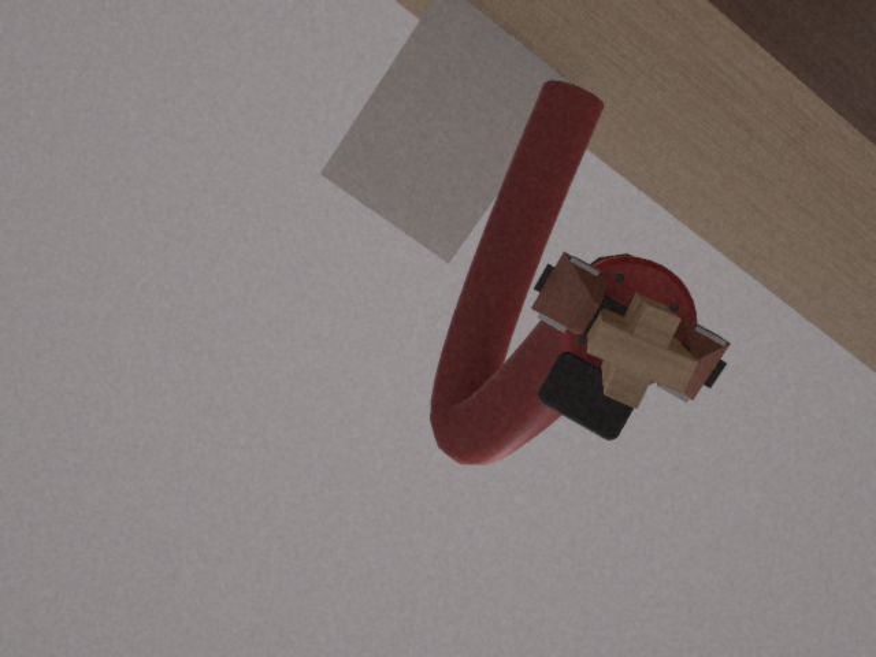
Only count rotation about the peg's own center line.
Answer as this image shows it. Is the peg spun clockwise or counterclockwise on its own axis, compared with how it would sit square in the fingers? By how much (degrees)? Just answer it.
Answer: Counterclockwise, 6°
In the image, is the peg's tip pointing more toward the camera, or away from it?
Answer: Toward
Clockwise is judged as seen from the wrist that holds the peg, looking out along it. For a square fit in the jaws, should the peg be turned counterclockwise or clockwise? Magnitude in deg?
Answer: Counterclockwise, 6°
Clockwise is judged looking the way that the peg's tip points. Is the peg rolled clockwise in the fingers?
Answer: Yes
